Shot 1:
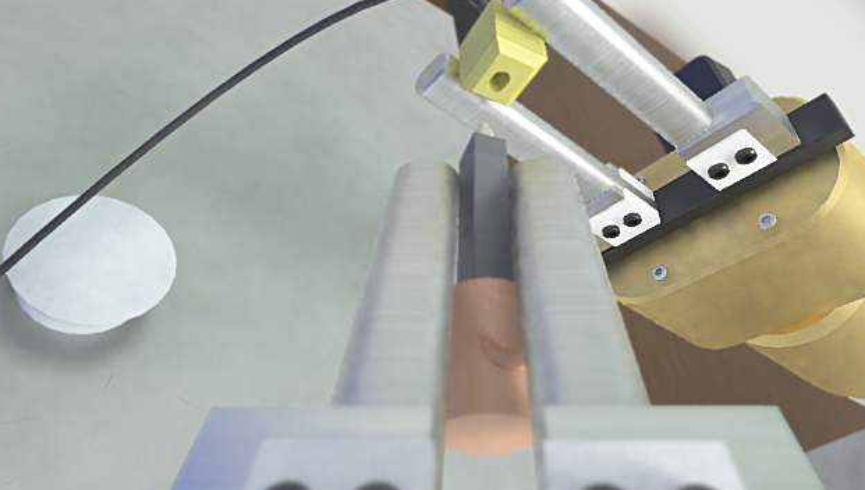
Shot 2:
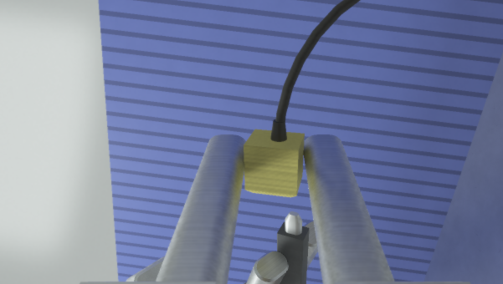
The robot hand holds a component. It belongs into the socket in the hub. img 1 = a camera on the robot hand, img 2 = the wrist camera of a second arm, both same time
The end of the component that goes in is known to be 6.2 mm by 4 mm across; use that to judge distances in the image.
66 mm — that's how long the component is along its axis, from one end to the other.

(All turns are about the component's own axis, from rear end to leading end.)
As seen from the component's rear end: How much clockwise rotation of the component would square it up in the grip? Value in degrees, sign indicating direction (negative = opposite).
-21
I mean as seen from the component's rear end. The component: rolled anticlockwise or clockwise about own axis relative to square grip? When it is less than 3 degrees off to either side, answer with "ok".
clockwise
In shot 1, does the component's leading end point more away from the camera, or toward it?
away
